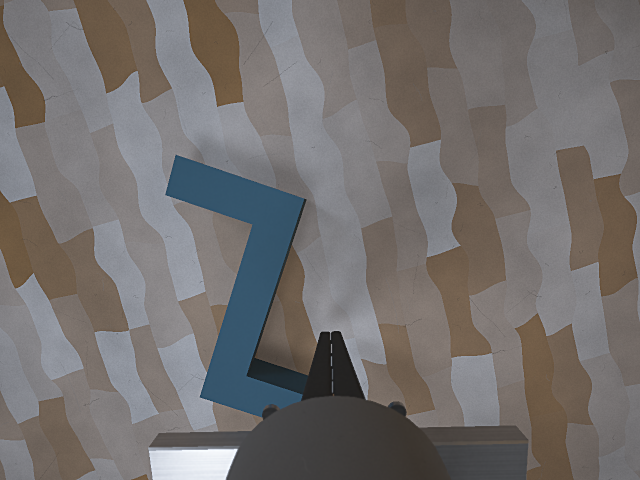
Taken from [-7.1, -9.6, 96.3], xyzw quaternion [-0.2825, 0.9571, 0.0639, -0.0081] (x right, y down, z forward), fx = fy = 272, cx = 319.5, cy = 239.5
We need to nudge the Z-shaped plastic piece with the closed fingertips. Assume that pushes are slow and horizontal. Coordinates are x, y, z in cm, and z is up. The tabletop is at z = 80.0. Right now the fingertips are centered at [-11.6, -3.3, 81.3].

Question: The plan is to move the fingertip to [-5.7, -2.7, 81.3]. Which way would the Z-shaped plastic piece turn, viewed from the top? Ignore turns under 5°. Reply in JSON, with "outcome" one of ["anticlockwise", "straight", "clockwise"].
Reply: {"outcome": "straight"}

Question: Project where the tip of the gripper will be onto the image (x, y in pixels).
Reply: [239, 294]

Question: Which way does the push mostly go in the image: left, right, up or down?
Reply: left

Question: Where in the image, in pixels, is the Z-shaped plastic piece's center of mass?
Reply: [253, 297]
